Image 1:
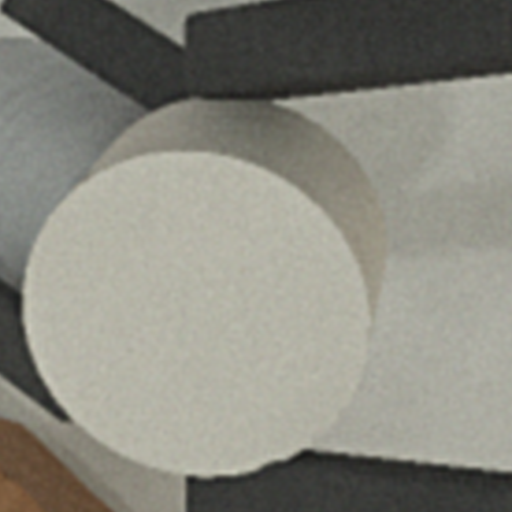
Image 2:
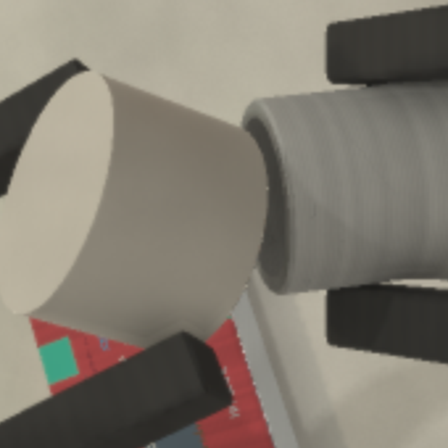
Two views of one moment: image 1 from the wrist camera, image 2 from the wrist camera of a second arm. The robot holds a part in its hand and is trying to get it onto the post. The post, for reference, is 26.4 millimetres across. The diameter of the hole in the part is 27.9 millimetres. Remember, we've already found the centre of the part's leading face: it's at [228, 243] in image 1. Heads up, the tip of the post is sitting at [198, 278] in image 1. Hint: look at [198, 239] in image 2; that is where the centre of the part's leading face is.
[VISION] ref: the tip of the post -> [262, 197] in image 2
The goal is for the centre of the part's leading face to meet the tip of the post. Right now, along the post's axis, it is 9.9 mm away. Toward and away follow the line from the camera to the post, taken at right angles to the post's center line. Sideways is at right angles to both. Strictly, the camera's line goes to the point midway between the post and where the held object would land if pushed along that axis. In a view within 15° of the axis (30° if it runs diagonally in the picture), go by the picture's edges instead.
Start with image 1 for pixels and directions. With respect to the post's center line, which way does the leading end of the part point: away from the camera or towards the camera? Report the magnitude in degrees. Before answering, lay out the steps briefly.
Leading end at [228, 243]
20 mm back along its center line: [193, 312]
If it were straight, that would be at [304, 277]
The difference has a component of 71.8 px towards the camera
At about 10.57 px/mm, that's 71.8 / 10.57 = 6.8 mm
Its back end leans asin(6.8 / 20) = 20° that way, so its leading end points away from the camera
=> away, 20°
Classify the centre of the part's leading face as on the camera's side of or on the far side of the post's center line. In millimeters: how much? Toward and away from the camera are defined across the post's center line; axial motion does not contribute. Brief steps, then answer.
Image 1: leading end at [228, 243], post at [198, 278]
Image 2: leading end at [198, 239], post at [262, 197]
Let g be the gap along the axis, d the offset away from image 1's camera, and s the offset downward in image 1
s ≈ -4.5 mm
In image 1 it looks 0.9 mm out along the axis: 0.36 g + 0.93 d + 0.03 s = 0.9
In image 2 it looks 8.8 mm out along the axis: 0.97 g + 0.24 d + 0.02 s = 8.8
Solving: g = 9.8 mm, d = -2.7 mm
=> camera's side, 2.7 mm
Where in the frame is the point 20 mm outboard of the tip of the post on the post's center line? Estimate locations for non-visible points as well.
[265, 313]
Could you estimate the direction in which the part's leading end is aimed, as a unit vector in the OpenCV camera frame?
[0.34, -0.31, 0.89]
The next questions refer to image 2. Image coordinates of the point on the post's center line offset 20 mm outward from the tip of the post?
[114, 215]
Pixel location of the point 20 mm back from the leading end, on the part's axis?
[61, 194]
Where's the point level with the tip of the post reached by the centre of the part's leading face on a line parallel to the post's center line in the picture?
[272, 230]
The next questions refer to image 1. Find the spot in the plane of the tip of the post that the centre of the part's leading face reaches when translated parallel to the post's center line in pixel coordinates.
[197, 230]
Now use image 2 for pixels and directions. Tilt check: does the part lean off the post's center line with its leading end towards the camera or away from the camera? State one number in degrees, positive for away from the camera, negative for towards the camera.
20
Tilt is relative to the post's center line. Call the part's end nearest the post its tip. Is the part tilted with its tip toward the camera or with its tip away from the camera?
It's tilted 20° with its tip away from the camera.
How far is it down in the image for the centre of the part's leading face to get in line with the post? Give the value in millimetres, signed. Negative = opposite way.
-4.4
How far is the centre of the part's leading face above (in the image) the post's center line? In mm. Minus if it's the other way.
-4.4
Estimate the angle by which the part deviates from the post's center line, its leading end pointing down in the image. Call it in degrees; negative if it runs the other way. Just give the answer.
22
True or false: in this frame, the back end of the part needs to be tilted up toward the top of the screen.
False
